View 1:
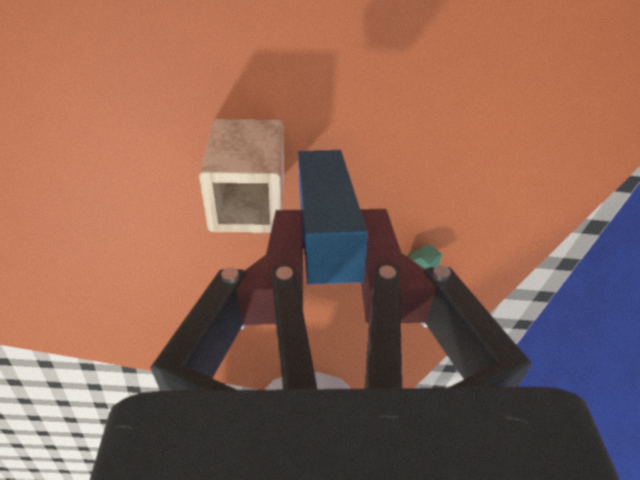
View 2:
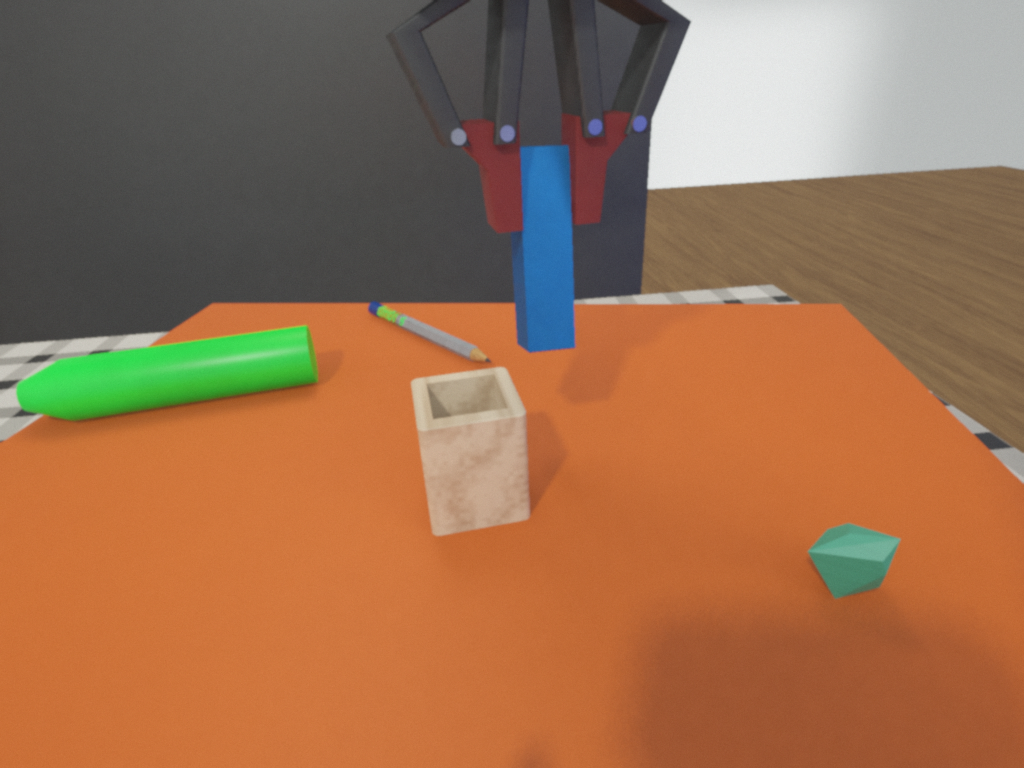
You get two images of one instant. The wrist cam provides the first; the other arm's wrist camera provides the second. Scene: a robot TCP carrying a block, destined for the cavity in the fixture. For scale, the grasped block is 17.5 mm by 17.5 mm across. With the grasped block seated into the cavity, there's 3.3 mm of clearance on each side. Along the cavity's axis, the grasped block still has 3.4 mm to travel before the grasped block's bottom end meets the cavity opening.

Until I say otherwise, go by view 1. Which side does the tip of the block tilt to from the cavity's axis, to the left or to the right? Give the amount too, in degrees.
Left, 1 degree

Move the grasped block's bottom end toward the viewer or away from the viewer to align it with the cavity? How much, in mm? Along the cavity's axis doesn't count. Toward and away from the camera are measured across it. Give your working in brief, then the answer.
View 1: tip at [319, 170], cavity at [242, 204]
View 2: tip at [545, 346], cavity at [465, 395]
Let g be the gap along the axis, d the offset away from view 1's camera, and s the offset to the right in view 1
s ≈ 32.2 mm
In view 1 it looks -18.5 mm out along the axis: 0.65 g + 0.76 d - 0.09 s = -18.5
In view 2 it looks 15.3 mm out along the axis: 0.87 g - 0.49 d + 0.02 s = 15.3
Solving: g = 3.6 mm, d = -23.6 mm
=> Away, 23.6 mm

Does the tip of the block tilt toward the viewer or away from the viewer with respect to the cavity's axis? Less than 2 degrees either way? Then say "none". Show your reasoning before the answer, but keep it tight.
Tip at [319, 170]
50 mm back along its center line: [330, 228]
If it were straight, that would be at [323, 257]
The difference has a component of 26.6 px toward the viewer
At about 2.17 px/mm, that's 26.6 / 2.17 = 12.3 mm
Its back end leans asin(12.3 / 50) = 14° that way, so its tip points away from the viewer
=> Away
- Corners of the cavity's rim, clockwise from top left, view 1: [212, 182], [268, 183], [270, 224], [218, 224]
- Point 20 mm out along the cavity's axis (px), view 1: [238, 235]
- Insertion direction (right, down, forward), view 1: [-0.01, -0.71, 0.71]
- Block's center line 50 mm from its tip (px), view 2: [539, 207]
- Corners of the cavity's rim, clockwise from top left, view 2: [426, 383], [494, 374], [508, 408], [432, 419]
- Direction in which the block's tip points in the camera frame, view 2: [0.06, 0.97, 0.25]
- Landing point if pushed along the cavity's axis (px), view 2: [545, 354]
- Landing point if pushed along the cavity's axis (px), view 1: [319, 165]
